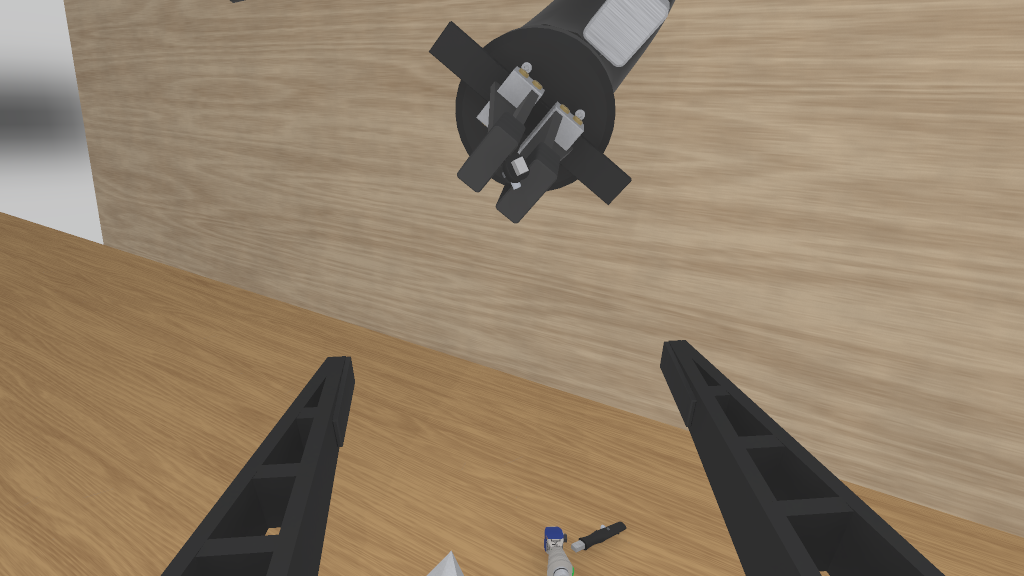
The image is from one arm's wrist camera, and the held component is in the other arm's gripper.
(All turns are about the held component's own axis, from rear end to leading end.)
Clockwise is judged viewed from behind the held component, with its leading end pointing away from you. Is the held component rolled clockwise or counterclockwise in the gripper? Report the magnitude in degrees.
26 deg counterclockwise
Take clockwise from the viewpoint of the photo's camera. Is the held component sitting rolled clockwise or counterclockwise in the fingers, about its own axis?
Clockwise
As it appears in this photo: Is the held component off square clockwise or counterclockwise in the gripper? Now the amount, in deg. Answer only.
26 deg clockwise
